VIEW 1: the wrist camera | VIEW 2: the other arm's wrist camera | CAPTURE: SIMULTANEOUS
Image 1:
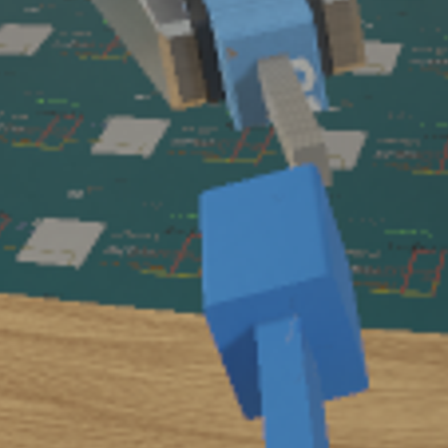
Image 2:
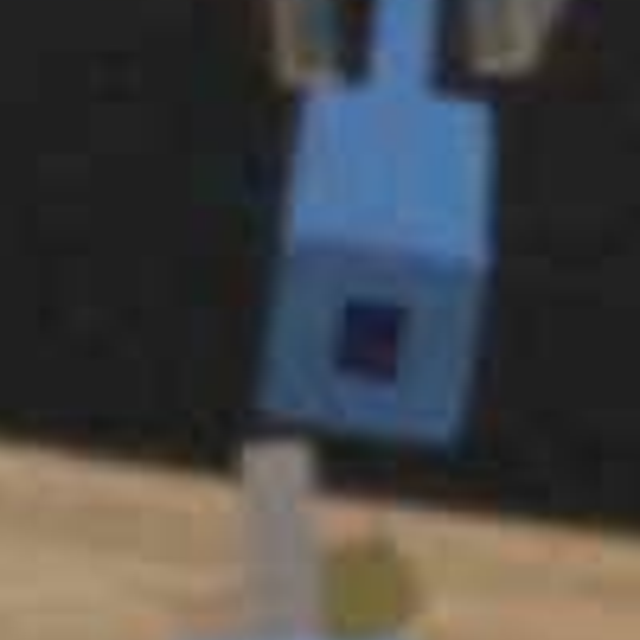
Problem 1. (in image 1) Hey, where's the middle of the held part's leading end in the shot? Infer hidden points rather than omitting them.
(275, 231)

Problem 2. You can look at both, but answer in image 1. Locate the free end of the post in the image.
(312, 167)

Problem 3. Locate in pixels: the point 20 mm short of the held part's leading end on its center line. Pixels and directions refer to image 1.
(288, 354)

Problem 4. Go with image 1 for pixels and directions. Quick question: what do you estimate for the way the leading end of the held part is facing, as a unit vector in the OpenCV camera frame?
[-0.04, -0.32, 0.95]

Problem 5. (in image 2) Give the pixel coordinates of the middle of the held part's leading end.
(369, 342)

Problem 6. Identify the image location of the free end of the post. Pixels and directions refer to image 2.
(275, 485)

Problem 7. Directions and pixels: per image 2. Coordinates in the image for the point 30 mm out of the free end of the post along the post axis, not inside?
(258, 219)

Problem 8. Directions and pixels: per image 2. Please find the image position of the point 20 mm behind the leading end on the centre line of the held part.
(386, 178)

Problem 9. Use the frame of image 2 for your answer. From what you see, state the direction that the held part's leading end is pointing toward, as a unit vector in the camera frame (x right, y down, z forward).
[-0.11, 0.32, -0.94]

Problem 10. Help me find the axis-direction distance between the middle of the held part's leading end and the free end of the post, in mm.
12.5

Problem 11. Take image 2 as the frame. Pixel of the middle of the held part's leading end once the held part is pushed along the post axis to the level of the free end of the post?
(384, 461)

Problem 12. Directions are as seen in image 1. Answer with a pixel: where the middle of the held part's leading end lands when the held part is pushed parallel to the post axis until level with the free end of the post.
(254, 169)

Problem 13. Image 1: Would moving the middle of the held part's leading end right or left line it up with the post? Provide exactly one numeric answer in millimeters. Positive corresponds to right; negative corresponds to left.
5.8

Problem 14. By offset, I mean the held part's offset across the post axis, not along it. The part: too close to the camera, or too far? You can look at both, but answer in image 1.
Too close

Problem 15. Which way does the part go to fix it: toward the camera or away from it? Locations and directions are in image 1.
Away from the camera, 2.3 mm.

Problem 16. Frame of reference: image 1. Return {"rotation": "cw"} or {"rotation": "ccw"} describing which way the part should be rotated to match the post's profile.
{"rotation": "cw"}

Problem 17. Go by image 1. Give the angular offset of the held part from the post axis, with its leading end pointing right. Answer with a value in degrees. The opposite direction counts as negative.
7.0

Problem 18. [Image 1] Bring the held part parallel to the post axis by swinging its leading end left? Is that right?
yes
